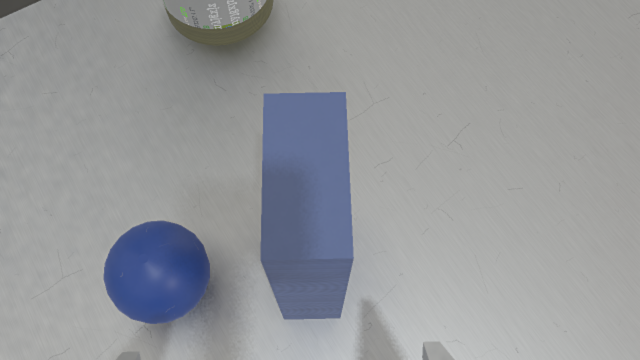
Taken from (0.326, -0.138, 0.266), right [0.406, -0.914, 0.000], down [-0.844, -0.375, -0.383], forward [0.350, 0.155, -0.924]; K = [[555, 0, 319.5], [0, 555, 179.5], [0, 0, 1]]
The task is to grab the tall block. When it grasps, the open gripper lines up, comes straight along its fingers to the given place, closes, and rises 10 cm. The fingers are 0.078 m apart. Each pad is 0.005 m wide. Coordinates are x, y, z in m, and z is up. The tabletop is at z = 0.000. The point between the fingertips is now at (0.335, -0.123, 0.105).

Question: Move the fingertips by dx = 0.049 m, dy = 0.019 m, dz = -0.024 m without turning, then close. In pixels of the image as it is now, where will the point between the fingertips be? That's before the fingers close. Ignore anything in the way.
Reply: (297, 206)

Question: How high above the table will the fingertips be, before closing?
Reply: 0.081 m

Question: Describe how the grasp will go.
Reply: It's held firmly, and lifts cleanly.

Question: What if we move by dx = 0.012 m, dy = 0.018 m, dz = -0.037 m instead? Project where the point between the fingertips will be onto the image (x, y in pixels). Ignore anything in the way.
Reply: (257, 308)

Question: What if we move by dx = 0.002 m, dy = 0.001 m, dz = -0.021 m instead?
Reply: (287, 353)

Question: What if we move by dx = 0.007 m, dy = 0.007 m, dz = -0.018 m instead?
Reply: (274, 329)
